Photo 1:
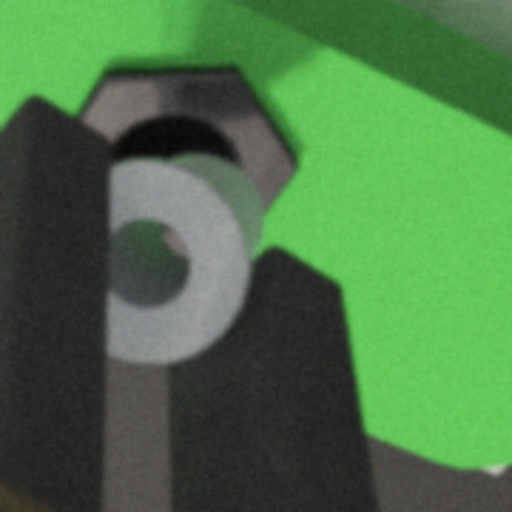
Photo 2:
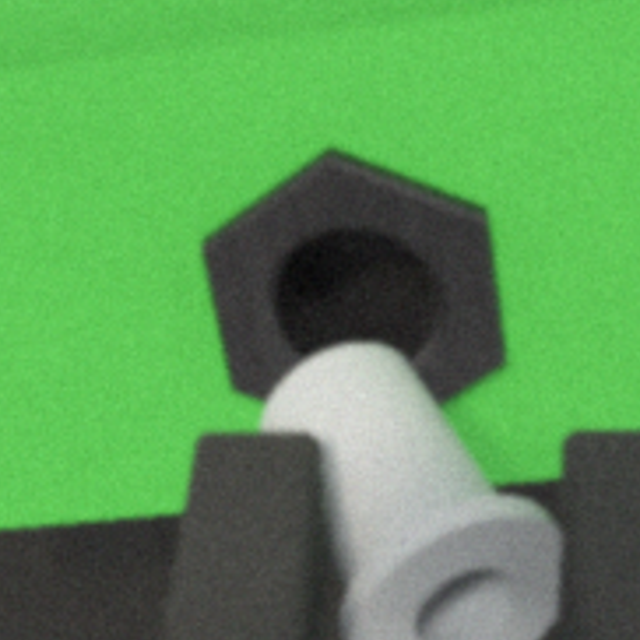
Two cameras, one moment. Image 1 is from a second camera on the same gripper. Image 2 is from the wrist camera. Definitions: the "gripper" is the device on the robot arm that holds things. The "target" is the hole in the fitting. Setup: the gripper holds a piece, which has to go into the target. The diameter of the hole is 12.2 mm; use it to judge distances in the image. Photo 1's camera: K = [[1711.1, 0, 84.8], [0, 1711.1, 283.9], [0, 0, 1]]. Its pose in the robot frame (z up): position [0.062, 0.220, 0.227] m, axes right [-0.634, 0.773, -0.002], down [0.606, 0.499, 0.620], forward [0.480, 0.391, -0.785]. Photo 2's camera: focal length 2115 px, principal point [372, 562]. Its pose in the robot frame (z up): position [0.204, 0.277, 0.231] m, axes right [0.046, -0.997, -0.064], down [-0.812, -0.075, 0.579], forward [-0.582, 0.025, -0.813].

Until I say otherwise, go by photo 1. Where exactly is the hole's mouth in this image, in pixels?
[171, 174]

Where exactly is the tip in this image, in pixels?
[198, 220]

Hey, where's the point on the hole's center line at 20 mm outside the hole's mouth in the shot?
[180, 308]

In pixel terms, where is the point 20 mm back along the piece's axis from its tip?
[147, 262]

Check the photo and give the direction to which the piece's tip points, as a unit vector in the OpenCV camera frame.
[0.26, -0.20, 0.94]

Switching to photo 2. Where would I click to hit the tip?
[338, 410]

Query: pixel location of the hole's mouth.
[354, 309]

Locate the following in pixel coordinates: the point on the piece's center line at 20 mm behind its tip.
[461, 604]

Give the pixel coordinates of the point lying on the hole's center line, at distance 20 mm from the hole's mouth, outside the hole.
[333, 456]

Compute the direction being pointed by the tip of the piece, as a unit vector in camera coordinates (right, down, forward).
[-0.41, -0.67, 0.62]

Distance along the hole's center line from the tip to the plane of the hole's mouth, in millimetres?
10 mm

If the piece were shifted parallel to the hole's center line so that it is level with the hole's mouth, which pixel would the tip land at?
[348, 341]

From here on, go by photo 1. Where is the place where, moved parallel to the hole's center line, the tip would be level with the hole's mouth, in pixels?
[193, 157]

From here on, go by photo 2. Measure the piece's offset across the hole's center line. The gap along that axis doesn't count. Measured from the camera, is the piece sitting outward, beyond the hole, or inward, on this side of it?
Outward

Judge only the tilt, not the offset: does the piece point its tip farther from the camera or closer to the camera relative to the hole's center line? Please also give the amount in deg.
closer, 8°
